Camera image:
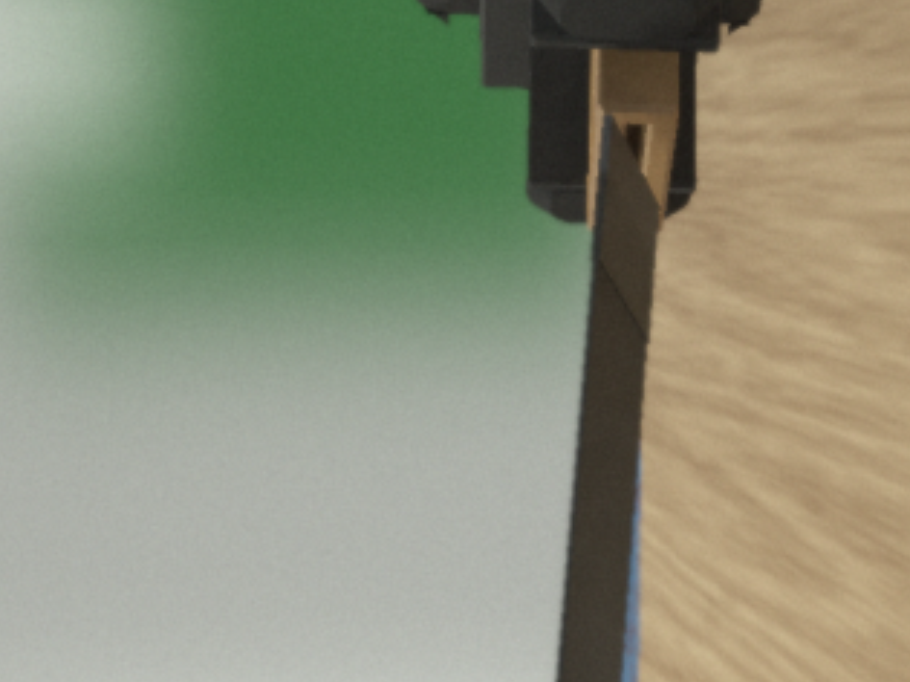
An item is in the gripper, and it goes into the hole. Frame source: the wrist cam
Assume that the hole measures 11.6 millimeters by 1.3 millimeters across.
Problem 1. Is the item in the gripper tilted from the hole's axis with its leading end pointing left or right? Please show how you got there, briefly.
Leading end at [632, 161]
30 mm back along its center line: [595, 612]
If it were straight, that would be at [630, 611]
The difference has a component of 34.4 px left
At about 17.48 px/mm, that's 34.4 / 17.48 = 2.0 mm
Its tail end leans asin(2.0 / 30) = 4° that way, so its leading end points right
Final answer: Right
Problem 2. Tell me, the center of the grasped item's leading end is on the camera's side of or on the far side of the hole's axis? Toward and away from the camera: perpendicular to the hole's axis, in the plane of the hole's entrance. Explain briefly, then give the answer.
Leading end at [632, 161], hole at [631, 176]
Gap along the axis ≈ 1.5 mm
Pushed straight in, it lands at [632, 141]
Its miss has a component of 34.6 px towards the camera
Scale that way ≈ 8.48 px/mm
Offset = 34.6 / 8.48 = 4.1 mm
Final answer: Camera's side
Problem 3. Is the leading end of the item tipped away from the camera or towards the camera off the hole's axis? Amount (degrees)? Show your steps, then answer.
If it were straight, the item would be seen about 58° from end-on
It's seen about 59° from end-on
Its tail end leans 59 - 58 = 1° away from the camera, so its leading end points towards the camera
Final answer: Towards, 1 degree
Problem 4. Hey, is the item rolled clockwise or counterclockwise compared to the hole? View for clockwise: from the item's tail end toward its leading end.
Counterclockwise
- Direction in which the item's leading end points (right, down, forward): [0.08, -0.92, 0.38]
